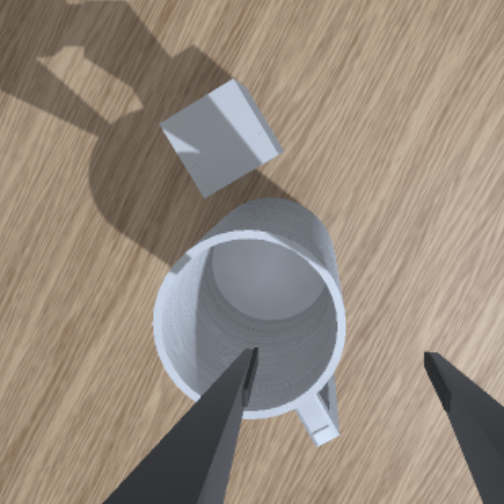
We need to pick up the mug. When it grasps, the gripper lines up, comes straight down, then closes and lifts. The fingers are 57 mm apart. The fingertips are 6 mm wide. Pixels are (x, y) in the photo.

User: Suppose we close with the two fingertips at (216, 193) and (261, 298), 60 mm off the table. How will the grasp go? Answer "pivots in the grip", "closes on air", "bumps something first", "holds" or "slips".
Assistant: holds
